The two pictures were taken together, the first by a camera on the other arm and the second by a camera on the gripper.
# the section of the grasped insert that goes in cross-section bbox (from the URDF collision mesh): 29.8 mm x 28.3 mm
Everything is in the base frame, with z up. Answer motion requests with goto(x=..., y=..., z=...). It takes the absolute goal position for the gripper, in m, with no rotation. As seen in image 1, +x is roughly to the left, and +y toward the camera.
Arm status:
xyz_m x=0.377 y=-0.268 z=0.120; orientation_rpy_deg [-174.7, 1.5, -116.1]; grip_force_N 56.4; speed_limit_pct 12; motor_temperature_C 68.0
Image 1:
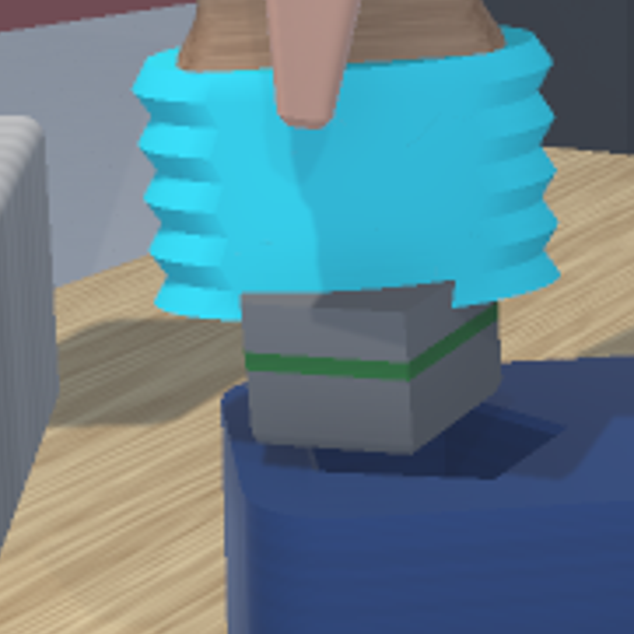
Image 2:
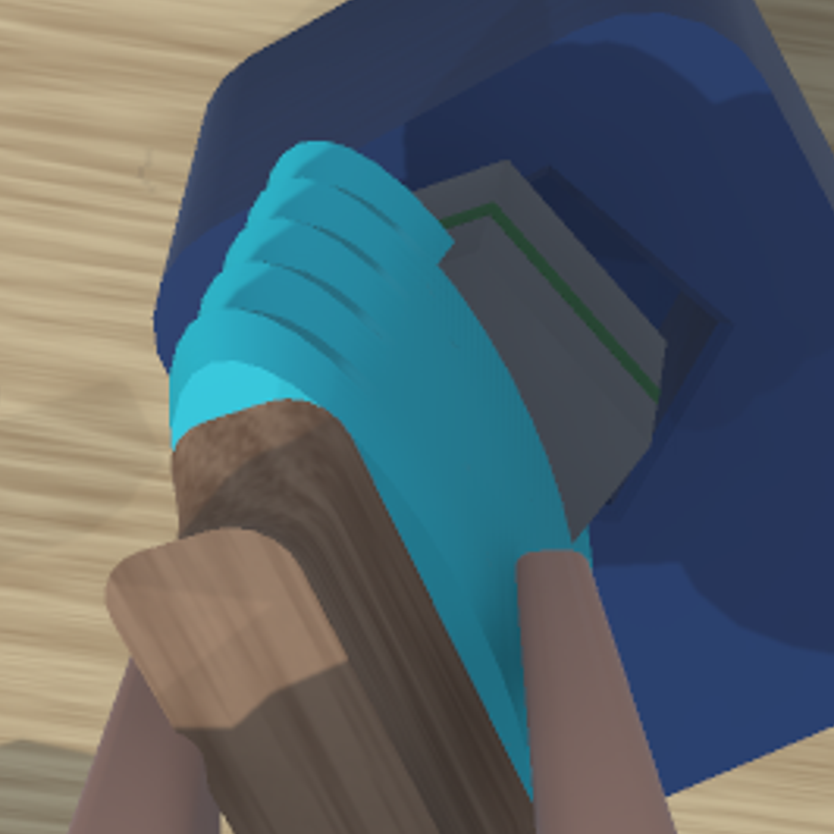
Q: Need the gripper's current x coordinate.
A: 0.377
